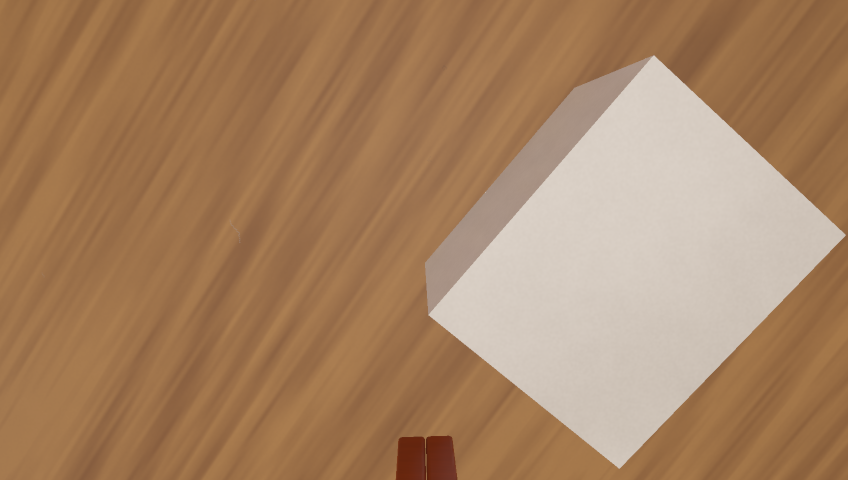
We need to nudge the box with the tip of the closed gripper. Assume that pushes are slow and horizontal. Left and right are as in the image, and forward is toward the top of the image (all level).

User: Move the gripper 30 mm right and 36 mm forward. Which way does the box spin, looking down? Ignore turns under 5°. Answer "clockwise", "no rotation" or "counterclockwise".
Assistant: no rotation

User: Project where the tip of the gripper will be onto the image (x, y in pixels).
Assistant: [556, 313]
